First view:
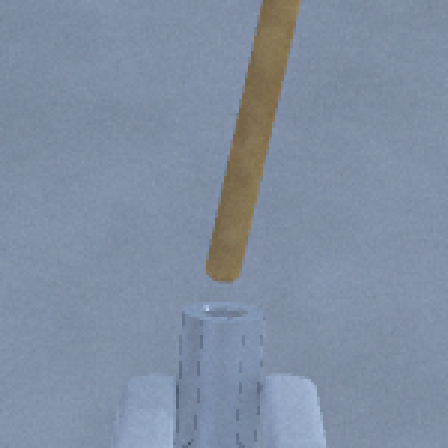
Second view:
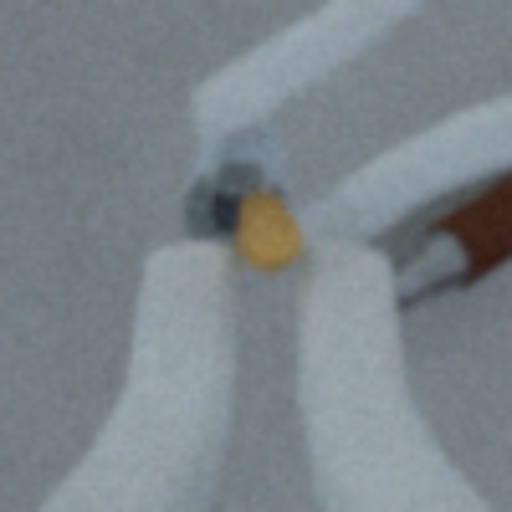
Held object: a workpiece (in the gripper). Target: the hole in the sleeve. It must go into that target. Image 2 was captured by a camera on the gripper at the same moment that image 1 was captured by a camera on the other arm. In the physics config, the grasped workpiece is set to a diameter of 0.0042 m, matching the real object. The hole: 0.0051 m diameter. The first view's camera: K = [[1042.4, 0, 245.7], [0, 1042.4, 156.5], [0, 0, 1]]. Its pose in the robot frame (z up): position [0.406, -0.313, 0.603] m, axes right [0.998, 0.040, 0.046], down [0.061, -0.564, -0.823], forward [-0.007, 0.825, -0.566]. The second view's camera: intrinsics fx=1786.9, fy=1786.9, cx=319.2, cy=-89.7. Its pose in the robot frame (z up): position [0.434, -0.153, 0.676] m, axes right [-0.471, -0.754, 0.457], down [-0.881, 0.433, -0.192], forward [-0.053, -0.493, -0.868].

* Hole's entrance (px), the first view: (223,311)
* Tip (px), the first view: (221,278)
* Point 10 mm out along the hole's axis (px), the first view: (228,229)
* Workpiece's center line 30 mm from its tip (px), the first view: (275,27)
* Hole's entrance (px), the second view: (236,212)
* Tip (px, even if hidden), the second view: (262,213)
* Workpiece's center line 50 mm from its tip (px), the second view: (269,239)
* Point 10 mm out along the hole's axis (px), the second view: (234,235)
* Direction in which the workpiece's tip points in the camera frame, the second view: [-0.04, 0.13, 0.99]
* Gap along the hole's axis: 4.5 mm
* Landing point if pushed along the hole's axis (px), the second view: (262,203)
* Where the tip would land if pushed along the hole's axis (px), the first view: (218,316)

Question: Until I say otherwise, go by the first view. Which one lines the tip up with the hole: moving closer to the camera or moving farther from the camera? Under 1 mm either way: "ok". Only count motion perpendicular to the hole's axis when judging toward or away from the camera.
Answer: Farther

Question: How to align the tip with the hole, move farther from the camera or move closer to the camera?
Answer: Farther

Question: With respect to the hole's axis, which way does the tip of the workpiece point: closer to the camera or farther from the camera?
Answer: Farther

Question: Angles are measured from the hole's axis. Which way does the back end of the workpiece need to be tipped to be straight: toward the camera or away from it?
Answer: The back end needs to be tipped away from the camera.

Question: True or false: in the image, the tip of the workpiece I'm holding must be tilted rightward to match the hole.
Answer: True

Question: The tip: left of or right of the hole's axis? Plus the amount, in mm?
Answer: Left, 0.5 mm

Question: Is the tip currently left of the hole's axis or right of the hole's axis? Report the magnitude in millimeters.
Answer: Left, 0.5 mm

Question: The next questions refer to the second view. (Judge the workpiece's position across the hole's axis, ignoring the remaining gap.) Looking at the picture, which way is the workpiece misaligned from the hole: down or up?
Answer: Up
